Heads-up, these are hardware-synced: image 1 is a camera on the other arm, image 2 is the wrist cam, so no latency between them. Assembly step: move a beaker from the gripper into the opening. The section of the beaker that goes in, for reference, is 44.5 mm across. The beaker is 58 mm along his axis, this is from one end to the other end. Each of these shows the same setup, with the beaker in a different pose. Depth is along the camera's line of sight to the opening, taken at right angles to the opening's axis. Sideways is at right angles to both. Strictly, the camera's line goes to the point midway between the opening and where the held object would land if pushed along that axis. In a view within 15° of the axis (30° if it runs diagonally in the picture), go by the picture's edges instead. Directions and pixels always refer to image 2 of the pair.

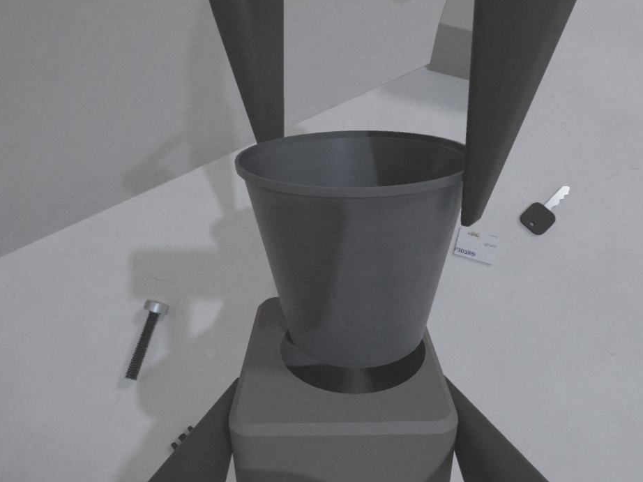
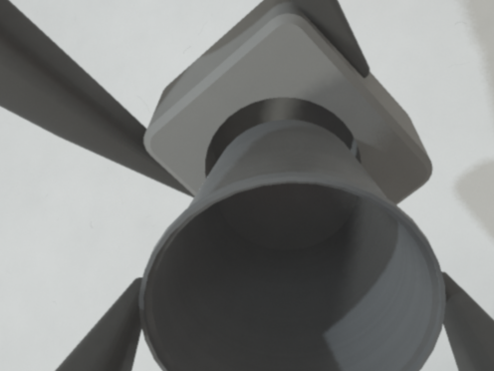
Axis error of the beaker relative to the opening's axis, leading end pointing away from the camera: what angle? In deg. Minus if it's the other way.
+1
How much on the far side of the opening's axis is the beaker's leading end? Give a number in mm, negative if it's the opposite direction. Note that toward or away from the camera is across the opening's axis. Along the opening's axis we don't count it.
+3.1
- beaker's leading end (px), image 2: (286, 187)
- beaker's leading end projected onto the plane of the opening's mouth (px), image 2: (286, 178)

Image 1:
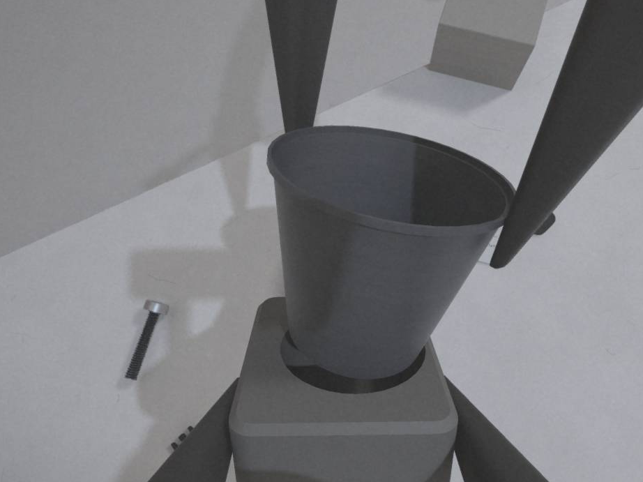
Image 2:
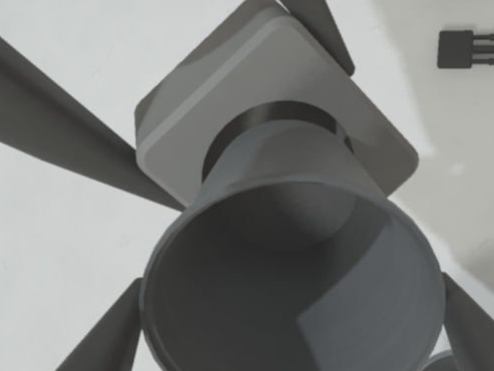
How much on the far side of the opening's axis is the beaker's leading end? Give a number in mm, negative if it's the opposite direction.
+2.6
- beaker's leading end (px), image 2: (286, 187)
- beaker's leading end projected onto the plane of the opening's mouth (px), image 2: (283, 180)

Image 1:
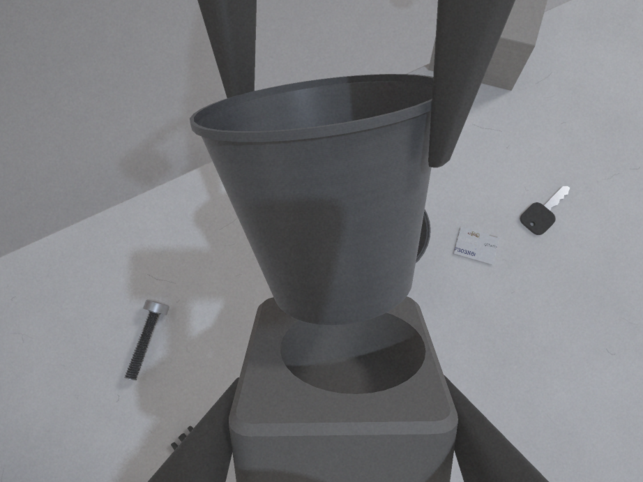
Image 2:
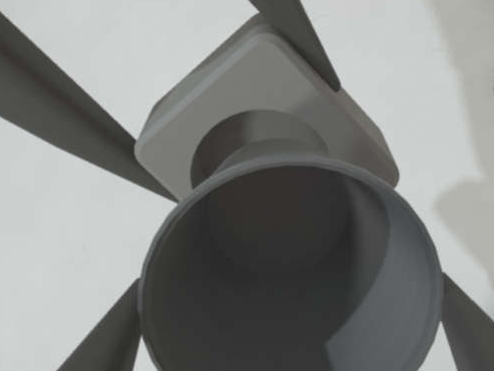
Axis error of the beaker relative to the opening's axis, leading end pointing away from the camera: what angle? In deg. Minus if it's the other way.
+7
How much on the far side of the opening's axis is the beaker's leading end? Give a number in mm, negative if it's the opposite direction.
+0.6
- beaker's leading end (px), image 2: (277, 209)
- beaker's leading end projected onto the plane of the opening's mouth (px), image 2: (276, 178)

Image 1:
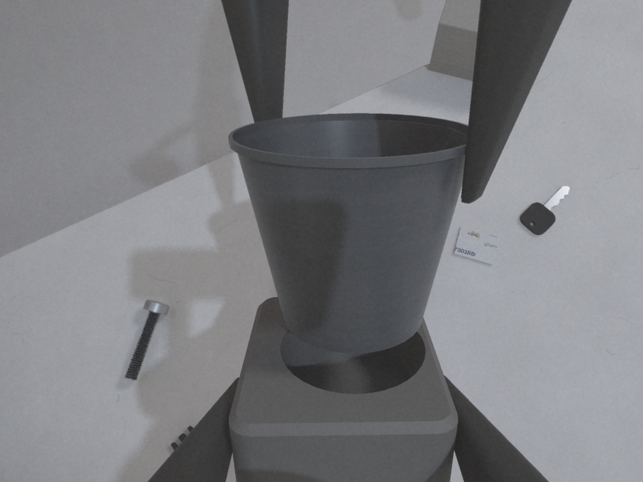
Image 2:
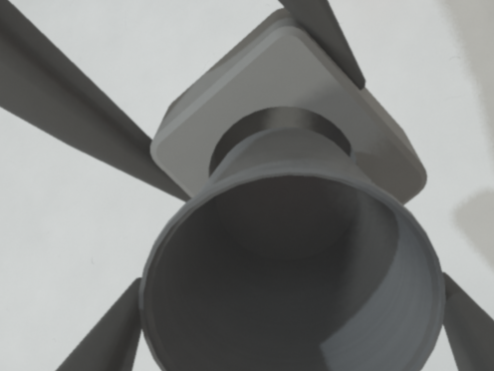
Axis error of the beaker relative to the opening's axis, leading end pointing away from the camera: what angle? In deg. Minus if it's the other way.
0
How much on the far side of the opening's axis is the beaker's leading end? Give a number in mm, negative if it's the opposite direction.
+0.8
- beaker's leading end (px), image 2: (286, 196)
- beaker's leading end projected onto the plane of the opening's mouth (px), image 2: (285, 179)

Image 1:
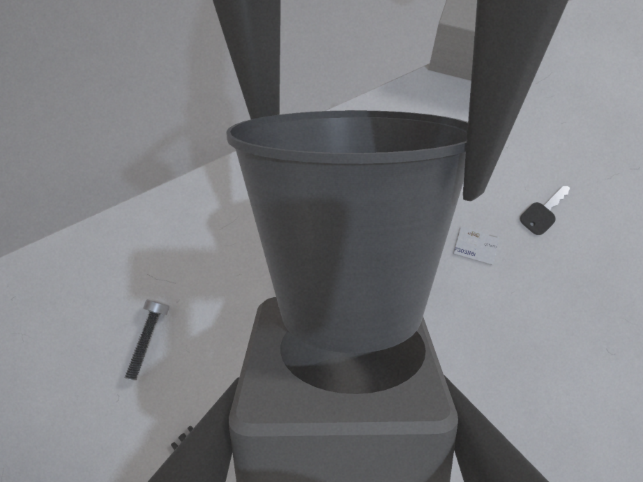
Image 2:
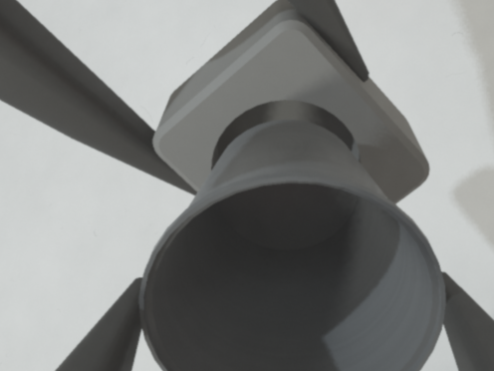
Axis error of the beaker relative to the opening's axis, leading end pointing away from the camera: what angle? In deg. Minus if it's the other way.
0
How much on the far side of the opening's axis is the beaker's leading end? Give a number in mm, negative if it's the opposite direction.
-0.8
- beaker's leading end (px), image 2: (287, 187)
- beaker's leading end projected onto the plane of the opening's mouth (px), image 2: (286, 168)

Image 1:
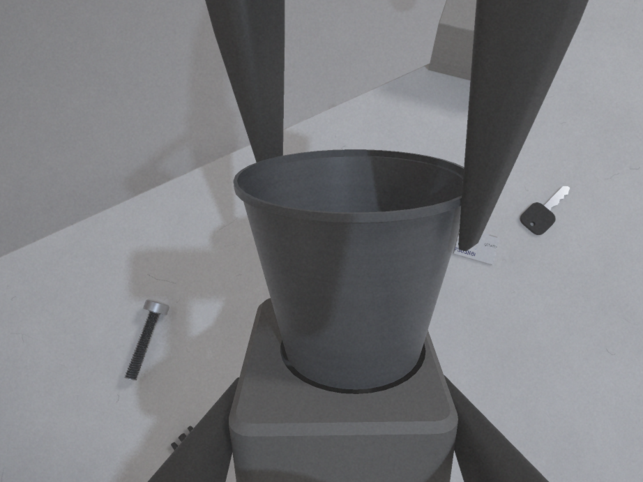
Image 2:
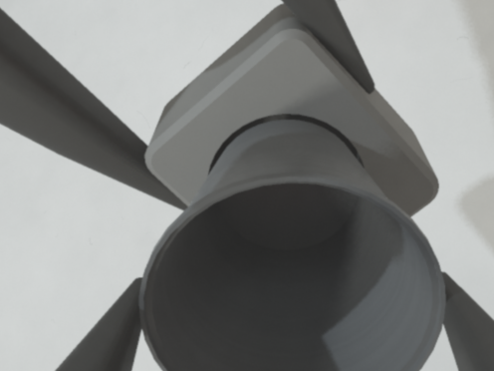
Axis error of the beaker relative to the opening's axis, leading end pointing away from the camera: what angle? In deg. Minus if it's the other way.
0
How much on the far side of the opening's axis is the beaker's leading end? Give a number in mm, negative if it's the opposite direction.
0.0
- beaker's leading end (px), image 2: (286, 187)
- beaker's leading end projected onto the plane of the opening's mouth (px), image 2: (286, 187)
